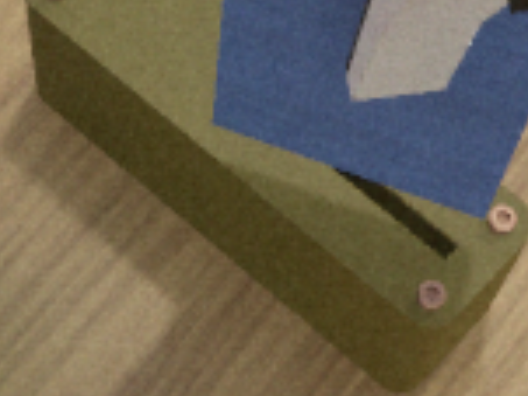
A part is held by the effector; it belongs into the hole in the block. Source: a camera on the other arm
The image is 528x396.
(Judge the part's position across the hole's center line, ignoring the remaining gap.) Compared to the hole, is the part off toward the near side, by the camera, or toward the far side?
Toward the near side, 5 mm.
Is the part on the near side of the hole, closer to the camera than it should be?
Yes
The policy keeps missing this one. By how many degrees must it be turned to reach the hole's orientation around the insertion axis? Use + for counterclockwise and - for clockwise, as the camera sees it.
-21°
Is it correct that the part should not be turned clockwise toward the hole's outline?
No
